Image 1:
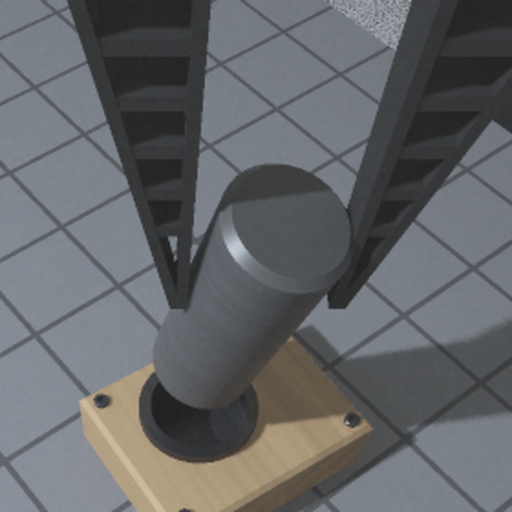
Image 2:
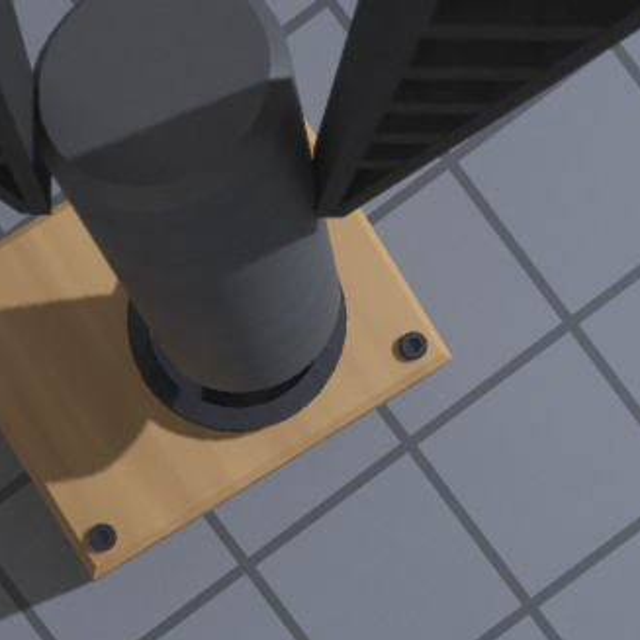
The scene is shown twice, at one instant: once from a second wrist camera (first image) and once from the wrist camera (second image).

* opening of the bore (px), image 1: (198, 404)
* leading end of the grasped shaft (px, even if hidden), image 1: (200, 363)
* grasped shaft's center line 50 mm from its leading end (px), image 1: (265, 263)
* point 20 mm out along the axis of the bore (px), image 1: (203, 365)
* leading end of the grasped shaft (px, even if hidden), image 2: (246, 306)
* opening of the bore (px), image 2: (236, 319)
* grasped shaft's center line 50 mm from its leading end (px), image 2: (180, 145)
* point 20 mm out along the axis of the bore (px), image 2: (242, 294)
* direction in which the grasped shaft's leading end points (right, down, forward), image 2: [0.21, 0.19, 0.96]
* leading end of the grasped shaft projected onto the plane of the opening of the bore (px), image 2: (240, 328)
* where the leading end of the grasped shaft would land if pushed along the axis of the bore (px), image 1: (196, 400)

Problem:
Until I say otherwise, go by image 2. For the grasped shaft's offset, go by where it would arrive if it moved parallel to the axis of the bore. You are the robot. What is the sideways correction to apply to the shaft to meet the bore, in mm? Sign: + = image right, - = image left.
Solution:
-0.7 mm

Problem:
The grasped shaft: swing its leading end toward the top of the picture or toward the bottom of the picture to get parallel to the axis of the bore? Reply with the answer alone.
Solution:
up

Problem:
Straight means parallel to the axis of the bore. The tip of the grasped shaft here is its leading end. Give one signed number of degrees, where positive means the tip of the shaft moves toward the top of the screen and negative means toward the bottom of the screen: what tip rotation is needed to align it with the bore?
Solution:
11

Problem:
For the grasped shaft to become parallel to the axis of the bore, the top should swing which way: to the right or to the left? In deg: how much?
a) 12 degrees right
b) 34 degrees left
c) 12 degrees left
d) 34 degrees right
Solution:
a

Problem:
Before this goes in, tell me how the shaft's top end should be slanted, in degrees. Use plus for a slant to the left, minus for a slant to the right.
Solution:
-12°

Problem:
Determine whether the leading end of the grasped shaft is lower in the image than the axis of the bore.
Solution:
yes

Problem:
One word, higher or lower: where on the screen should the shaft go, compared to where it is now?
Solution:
higher

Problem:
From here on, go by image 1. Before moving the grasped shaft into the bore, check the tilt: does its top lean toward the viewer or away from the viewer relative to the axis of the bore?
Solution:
toward

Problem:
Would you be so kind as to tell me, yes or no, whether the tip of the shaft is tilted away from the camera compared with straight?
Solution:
Yes

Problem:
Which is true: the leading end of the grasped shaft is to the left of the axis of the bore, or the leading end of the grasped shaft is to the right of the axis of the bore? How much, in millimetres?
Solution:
left, 0.9 mm
